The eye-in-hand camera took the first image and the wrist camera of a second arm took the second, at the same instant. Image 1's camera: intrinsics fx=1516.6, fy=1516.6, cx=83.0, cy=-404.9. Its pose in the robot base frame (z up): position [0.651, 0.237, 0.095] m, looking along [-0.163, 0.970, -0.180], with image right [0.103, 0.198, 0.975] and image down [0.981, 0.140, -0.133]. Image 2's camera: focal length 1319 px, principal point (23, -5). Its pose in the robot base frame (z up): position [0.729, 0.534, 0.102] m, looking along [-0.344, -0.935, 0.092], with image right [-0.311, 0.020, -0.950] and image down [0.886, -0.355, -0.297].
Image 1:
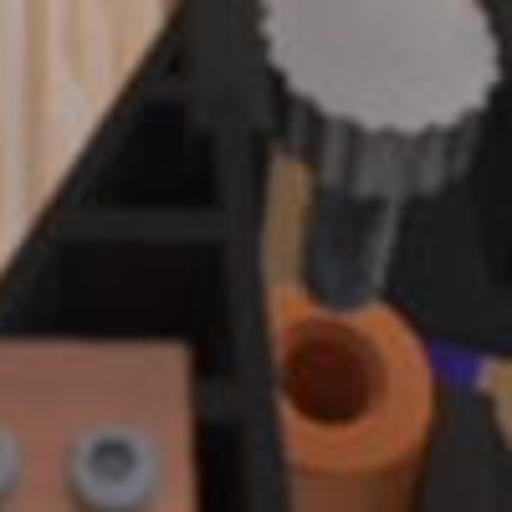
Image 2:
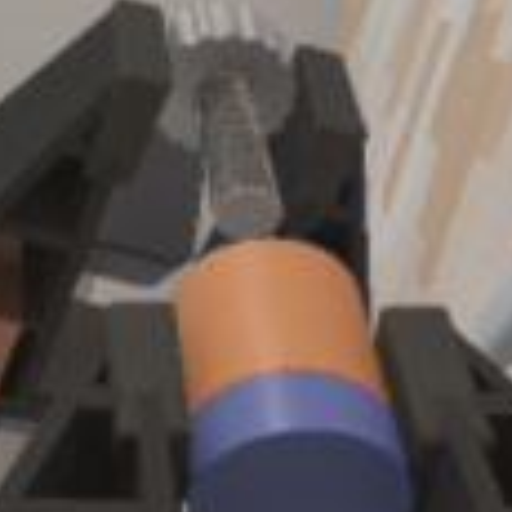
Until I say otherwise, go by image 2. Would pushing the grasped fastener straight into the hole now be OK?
Yes. It's lined up and straight, so slide it straight in.
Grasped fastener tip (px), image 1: (336, 277)
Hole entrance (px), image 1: (327, 373)
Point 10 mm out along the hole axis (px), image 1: (337, 308)
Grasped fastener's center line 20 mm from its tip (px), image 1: (363, 128)
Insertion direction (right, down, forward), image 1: [-0.02, 0.86, 0.51]
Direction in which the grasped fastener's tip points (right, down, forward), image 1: [-0.03, 0.86, 0.51]
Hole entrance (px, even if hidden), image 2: (261, 308)
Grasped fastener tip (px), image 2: (248, 216)
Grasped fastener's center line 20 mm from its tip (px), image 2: (225, 110)
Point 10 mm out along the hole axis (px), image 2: (249, 242)
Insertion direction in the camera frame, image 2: [-0.01, 0.52, -0.85]
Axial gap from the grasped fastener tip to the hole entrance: 14.5 mm
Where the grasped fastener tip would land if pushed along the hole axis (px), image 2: (266, 309)
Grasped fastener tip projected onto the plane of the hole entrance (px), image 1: (321, 373)
